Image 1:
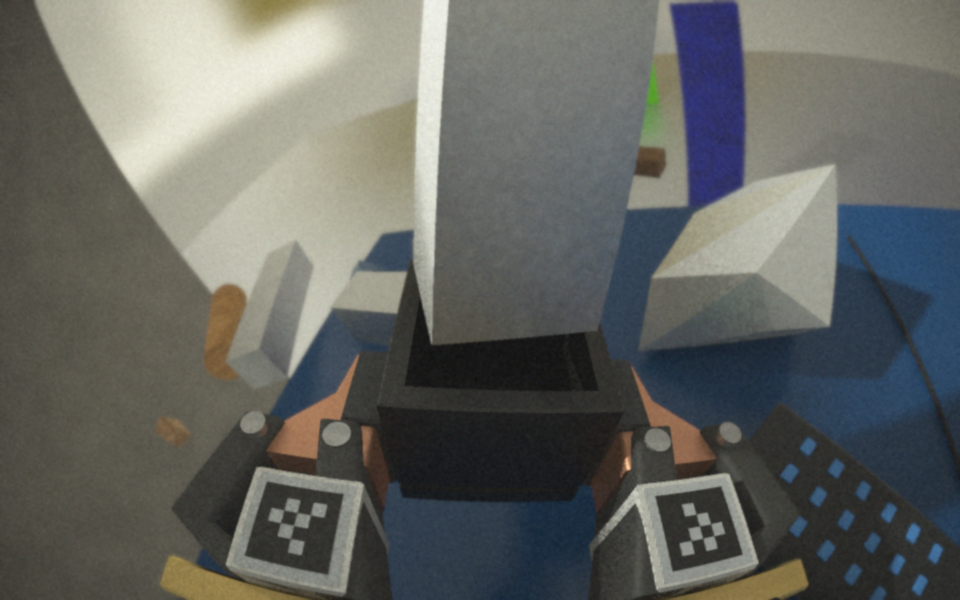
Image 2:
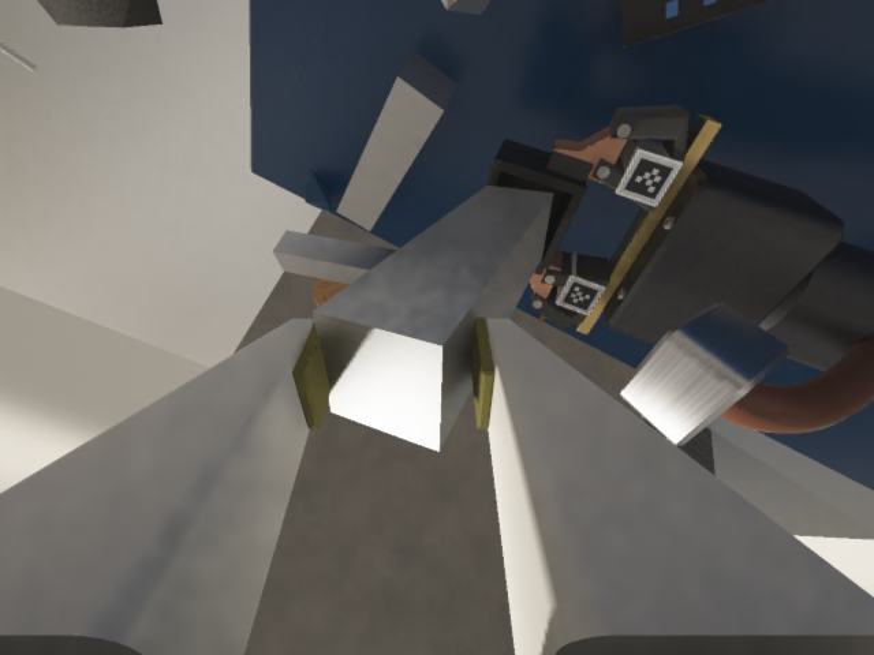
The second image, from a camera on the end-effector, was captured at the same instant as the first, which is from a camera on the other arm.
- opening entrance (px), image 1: [500, 322]
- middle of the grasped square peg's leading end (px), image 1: [496, 293]
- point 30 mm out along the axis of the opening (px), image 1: [517, 162]
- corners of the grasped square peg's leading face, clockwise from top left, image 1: [413, 263], [539, 259], [597, 330], [431, 344]
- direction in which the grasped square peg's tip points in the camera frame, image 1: [-0.08, 0.86, 0.50]
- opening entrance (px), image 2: [522, 217]
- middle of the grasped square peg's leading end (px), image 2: [515, 222]
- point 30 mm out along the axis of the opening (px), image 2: [516, 248]
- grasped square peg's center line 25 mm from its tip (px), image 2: [498, 241]
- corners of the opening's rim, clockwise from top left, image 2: [500, 171], [573, 194], [543, 260], [478, 238]
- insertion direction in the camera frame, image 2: [0.25, -0.59, 0.77]
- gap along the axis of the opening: 4.4 mm
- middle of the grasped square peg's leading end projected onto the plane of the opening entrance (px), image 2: [516, 218]
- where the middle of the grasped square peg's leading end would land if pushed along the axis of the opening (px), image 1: [494, 312]
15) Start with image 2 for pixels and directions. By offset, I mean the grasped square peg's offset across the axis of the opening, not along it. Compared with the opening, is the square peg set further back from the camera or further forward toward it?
Further back
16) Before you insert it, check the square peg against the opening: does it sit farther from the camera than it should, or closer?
Farther
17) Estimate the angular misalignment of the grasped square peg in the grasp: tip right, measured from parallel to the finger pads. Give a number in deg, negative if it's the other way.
+23.5
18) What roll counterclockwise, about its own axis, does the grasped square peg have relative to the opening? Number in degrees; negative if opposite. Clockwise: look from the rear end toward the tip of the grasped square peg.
+13.5
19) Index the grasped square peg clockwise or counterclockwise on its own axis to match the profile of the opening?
clockwise
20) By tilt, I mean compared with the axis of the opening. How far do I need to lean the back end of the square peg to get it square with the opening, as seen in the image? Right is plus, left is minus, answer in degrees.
9.4°
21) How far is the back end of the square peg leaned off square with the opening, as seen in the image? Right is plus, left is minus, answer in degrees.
-9.4°
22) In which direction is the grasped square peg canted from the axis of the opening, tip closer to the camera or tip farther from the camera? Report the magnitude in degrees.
3.2° farther
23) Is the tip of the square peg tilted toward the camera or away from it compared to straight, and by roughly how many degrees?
Away from the camera, 3.2°
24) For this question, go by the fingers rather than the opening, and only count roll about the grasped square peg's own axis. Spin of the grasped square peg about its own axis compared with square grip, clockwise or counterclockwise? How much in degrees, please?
1.2° clockwise
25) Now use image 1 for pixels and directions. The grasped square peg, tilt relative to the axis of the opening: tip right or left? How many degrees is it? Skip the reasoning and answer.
0.9° left
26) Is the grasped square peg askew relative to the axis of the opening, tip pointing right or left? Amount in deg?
0.9° left
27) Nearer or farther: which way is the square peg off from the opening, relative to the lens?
Farther
